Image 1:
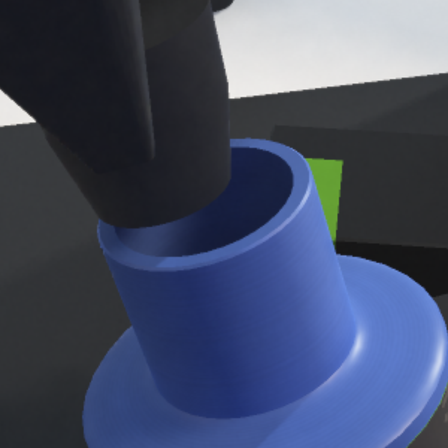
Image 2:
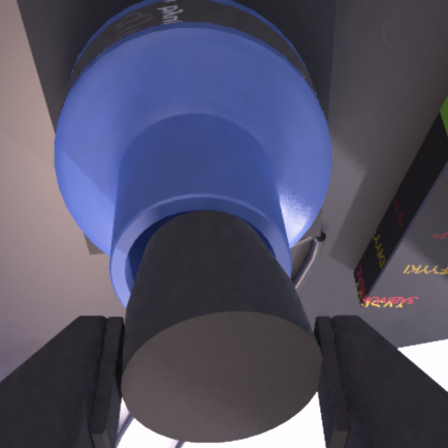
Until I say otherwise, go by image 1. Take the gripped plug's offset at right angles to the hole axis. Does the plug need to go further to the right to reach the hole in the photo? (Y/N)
Y
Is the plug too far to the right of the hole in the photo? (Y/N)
N
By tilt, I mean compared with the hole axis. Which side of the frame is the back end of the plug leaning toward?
Right
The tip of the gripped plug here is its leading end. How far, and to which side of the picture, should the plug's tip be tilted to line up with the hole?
2° to the right
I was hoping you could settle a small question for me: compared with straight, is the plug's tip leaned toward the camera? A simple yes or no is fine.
Yes
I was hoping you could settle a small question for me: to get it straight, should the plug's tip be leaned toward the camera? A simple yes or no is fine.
No
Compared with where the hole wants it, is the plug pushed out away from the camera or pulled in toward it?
Pushed out
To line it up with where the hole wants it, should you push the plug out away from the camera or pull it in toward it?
Pull in
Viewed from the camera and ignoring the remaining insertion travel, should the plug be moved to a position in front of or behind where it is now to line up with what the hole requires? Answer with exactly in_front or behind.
in_front
